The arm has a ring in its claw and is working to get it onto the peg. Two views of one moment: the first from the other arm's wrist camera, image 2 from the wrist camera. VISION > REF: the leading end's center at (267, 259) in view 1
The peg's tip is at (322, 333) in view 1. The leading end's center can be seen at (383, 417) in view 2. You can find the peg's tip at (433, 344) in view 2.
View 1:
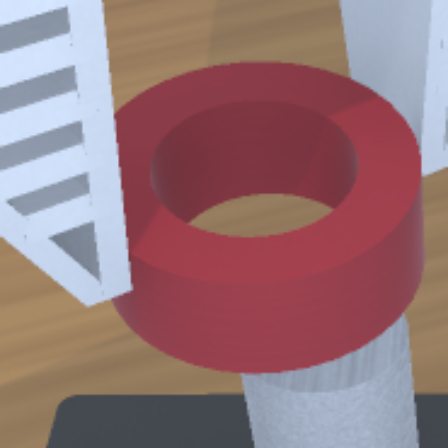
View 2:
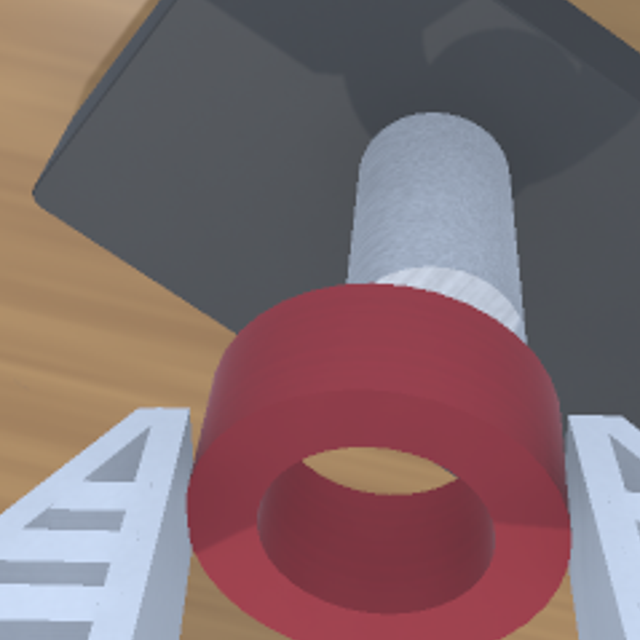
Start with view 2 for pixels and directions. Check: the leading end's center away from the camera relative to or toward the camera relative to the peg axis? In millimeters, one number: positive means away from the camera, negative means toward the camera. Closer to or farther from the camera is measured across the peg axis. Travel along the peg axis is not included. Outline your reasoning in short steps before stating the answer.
View 2: leading end at (383, 417), peg at (433, 344)
View 1: leading end at (267, 259), peg at (322, 333)
Let g be the gap along the axis, d the offset away from view 2's camera, and s the offset to the right in view 2
s ≈ -4.8 mm
In view 2 it looks 7.0 mm out along the axis: 0.62 g + 0.79 d + 0.02 s = 7.0
In view 1 it looks 8.7 mm out along the axis: 0.75 g - 0.6 d + 0.29 s = 8.7
Solving: g = 12.7 mm, d = -1.0 mm
Answer: -1.0
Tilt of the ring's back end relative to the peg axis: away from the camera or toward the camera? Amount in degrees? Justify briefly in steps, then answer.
If it were straight, the ring would be seen about 41° from end-on
It's seen about 46° from end-on
Its back end leans 46 - 41 = 5° away from the camera, so its leading end points toward the camera
Answer: 5° away
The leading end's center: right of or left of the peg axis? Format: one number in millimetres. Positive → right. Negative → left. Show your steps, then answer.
Leading end at (383, 417), peg at (433, 344)
Gap along the axis ≈ 12.7 mm
Pushed straight on, it lands at (388, 334)
Its miss has a component of 45.0 px left
Scale that way ≈ 9.42 px/mm
Offset = 45.0 / 9.42 = 4.8 mm
Answer: -4.8
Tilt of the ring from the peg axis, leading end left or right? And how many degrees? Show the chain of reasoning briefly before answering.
Leading end at (383, 417)
10 mm back along its center line: (377, 502)
If it were straight, that would be at (379, 495)
The difference has a component of 1.6 px left
At about 11.12 px/mm, that's 1.6 / 11.12 = 0.1 mm
Its back end leans asin(0.1 / 10) = 1° that way, so its leading end points right
Answer: 1° right
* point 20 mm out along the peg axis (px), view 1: (302, 193)
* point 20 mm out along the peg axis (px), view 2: (432, 485)
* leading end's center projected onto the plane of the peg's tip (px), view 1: (281, 345)
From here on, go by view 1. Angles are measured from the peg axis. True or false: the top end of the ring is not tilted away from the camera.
True
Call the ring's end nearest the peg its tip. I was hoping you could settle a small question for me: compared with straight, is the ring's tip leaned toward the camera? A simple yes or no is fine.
No
